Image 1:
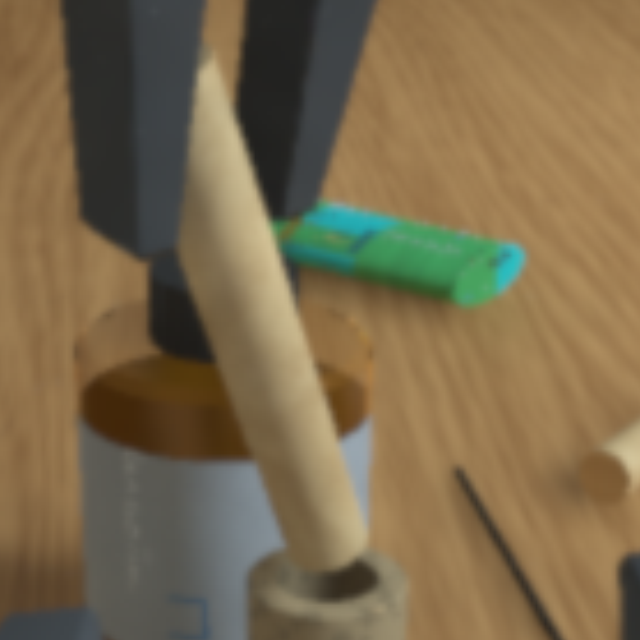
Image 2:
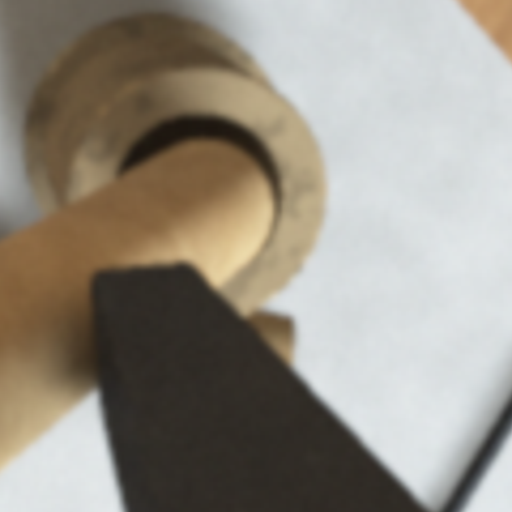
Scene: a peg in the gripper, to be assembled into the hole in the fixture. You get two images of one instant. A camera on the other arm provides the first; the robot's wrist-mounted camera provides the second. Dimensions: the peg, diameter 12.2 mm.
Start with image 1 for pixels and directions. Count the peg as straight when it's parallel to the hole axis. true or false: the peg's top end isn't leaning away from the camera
true
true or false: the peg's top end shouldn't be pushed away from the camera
false
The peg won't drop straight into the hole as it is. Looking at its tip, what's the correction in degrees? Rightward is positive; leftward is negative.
-15°
